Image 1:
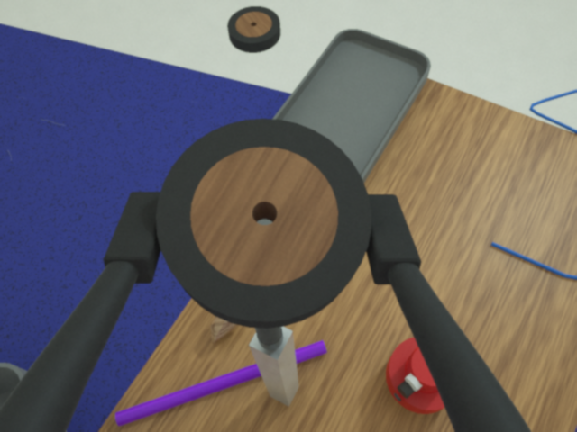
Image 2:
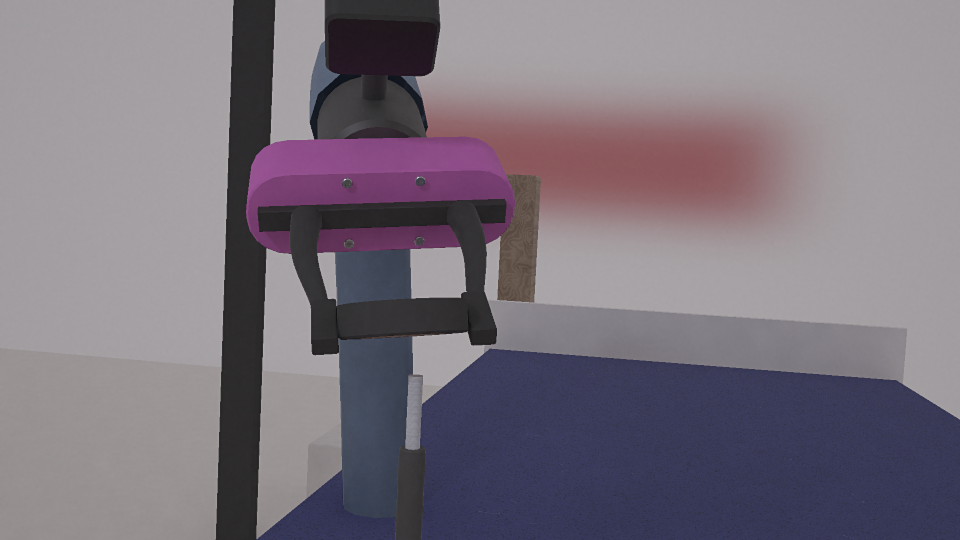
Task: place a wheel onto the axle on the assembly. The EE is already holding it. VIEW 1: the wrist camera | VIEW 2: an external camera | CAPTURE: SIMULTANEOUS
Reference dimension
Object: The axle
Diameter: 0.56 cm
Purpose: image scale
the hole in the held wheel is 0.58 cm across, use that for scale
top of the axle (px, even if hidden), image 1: x=249, y=256
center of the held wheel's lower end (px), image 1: x=264, y=229
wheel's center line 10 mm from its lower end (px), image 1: x=264, y=217
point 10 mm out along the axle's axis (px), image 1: x=245, y=240
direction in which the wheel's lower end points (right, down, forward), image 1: [-0.04, 0.32, 0.95]
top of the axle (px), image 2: x=415, y=375
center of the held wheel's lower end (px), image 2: x=403, y=335
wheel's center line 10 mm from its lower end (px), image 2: x=402, y=309
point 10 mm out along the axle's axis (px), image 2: x=417, y=349
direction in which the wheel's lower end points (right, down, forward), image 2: [0.06, 0.99, -0.09]
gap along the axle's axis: 15.3 mm
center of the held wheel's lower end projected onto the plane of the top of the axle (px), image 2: x=402, y=375
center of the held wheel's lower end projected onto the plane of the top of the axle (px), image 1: x=268, y=254
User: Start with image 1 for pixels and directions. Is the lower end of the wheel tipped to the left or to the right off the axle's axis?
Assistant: left
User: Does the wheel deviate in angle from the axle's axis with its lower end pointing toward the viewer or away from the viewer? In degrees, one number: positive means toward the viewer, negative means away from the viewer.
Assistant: -10.3
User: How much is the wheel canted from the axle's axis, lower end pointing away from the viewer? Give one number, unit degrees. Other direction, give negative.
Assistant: +10.3
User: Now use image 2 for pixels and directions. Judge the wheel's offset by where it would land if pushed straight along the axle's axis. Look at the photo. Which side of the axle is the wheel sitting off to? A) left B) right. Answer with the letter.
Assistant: A
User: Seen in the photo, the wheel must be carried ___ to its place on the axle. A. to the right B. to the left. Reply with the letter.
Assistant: A
